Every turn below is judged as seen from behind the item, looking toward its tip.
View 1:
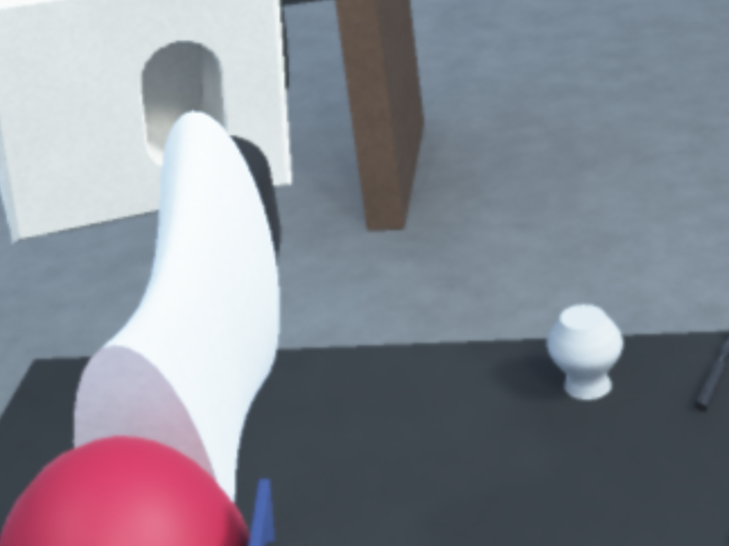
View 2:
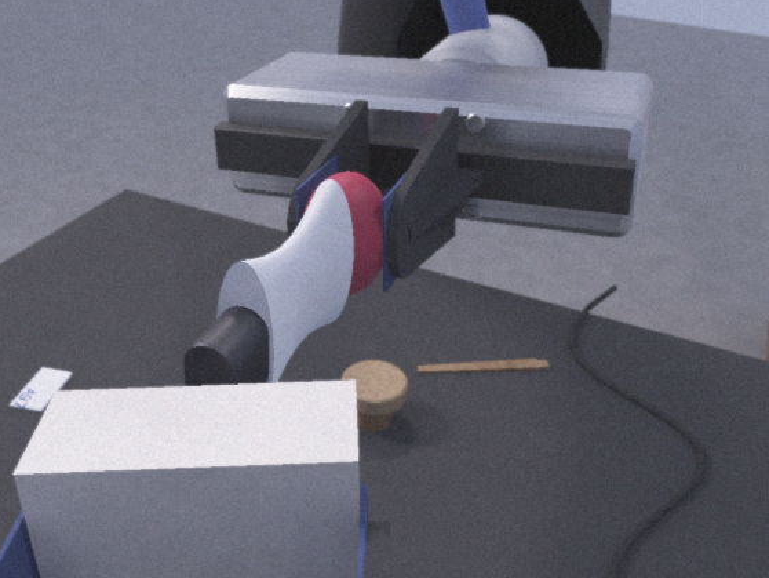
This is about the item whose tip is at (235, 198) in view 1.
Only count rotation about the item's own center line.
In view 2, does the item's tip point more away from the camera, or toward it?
toward
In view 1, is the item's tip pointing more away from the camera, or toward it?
away
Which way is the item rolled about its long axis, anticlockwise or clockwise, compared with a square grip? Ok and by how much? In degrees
anticlockwise, 5°
